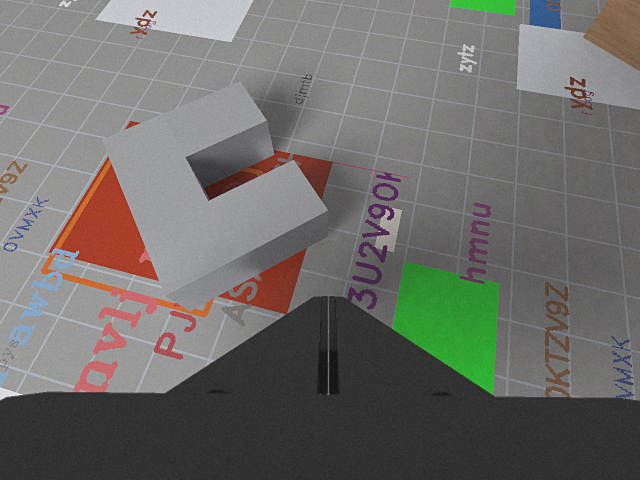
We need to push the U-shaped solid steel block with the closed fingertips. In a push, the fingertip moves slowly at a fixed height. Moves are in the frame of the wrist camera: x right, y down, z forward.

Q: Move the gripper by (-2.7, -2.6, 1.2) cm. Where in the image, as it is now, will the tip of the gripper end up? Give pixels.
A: (251, 235)

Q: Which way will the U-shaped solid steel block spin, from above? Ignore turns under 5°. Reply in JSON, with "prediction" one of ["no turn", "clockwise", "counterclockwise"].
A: {"prediction": "no turn"}

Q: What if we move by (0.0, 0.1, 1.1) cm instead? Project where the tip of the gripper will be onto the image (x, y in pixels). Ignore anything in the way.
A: (327, 310)

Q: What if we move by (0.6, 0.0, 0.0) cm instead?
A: (346, 314)
